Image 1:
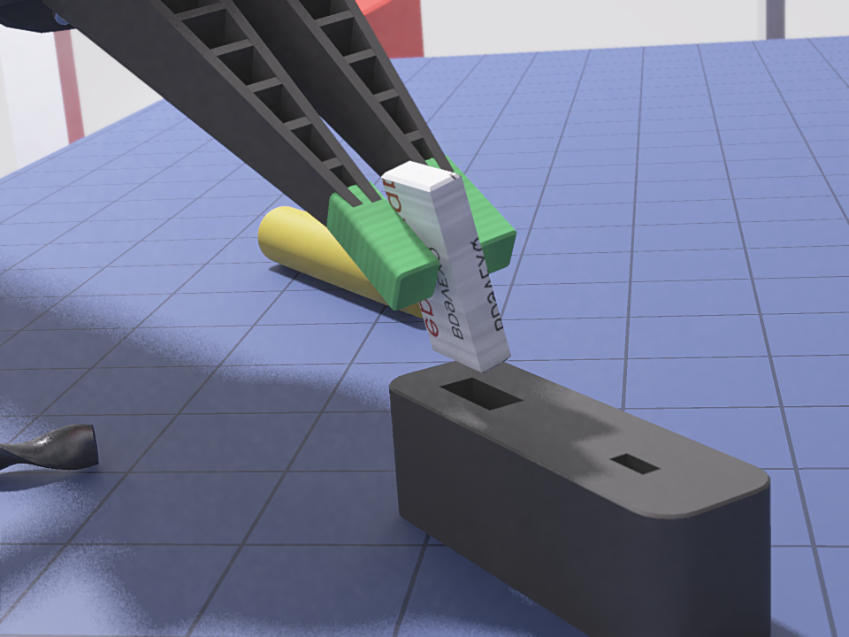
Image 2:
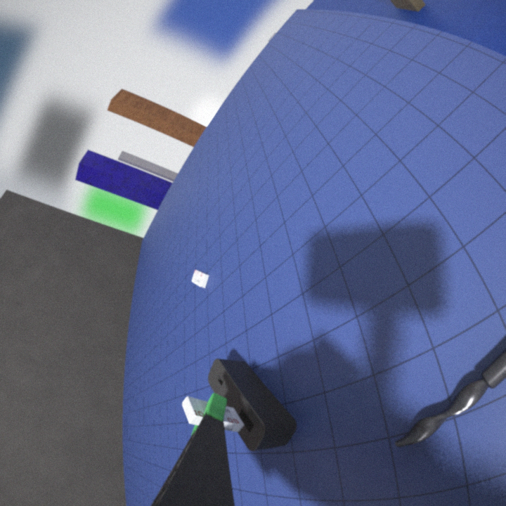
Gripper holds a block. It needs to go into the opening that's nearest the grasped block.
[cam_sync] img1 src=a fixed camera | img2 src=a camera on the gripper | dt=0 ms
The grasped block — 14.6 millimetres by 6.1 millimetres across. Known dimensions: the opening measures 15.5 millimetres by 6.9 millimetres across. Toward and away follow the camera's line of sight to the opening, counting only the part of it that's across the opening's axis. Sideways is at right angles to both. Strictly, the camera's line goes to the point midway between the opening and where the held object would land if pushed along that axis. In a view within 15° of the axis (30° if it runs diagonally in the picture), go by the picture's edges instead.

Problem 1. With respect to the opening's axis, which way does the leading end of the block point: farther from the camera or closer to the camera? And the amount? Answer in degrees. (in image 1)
farther, 8°
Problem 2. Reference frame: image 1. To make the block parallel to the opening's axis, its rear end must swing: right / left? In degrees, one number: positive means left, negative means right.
-11
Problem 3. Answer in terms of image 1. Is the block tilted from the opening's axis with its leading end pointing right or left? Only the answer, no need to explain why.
right
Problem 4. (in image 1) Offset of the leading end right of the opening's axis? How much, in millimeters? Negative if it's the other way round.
-1
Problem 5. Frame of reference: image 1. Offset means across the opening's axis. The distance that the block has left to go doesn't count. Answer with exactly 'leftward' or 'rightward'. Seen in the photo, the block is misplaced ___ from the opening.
leftward
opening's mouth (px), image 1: (480, 393)
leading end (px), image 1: (472, 356)
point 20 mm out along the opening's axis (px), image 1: (473, 277)
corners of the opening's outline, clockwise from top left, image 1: (438, 386), (472, 377), (524, 400), (489, 410)
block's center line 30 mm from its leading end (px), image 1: (424, 190)
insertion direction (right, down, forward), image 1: [0.07, 0.95, 0.29]
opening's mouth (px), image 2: (245, 420)
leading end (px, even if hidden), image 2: (236, 419)
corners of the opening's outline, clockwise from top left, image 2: (242, 407), (254, 425), (249, 433), (238, 415)
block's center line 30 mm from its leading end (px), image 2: (192, 410)
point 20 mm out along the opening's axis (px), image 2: (215, 421)
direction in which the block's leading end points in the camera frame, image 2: [0.70, 0.51, 0.49]
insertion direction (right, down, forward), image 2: [0.81, 0.29, 0.51]
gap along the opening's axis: 7 mm
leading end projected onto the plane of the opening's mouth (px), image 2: (246, 419)
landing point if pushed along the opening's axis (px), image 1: (474, 394)
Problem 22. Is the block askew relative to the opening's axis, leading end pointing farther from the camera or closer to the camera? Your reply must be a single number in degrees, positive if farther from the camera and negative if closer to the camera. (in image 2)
10
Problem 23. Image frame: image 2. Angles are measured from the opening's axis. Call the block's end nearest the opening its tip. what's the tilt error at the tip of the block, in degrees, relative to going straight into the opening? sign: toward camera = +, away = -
-10°
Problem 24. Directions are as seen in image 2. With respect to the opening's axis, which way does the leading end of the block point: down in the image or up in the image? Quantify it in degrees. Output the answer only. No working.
down, 10°
